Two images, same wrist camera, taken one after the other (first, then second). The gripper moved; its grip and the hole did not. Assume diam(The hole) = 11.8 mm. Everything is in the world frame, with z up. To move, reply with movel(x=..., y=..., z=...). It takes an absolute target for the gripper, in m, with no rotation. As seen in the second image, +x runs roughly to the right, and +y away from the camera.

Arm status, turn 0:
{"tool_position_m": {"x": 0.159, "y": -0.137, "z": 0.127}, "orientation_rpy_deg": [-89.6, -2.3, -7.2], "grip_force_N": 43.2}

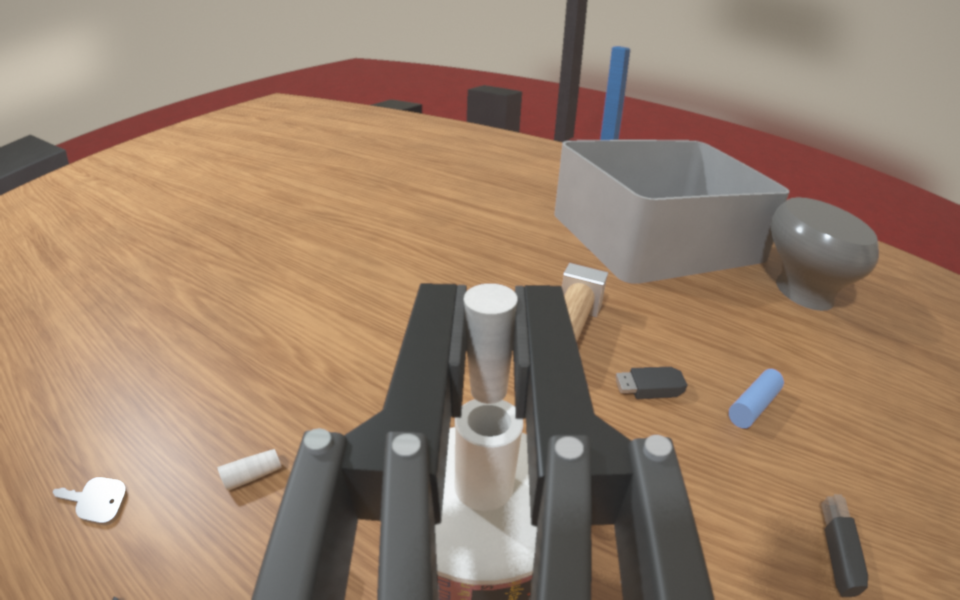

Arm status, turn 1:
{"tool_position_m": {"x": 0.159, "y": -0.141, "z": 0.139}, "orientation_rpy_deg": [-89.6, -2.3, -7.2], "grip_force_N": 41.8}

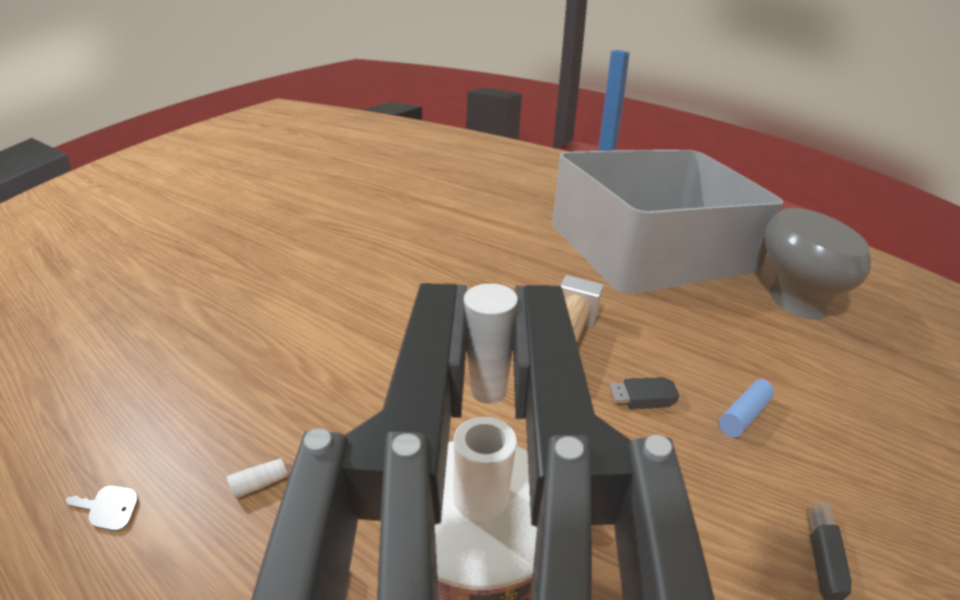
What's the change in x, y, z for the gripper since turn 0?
{"x": 0.000, "y": -0.004, "z": 0.012}
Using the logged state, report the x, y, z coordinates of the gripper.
{"x": 0.159, "y": -0.141, "z": 0.139}
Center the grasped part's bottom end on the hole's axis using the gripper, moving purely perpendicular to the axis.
movel(x=0.159, y=-0.141, z=0.139)
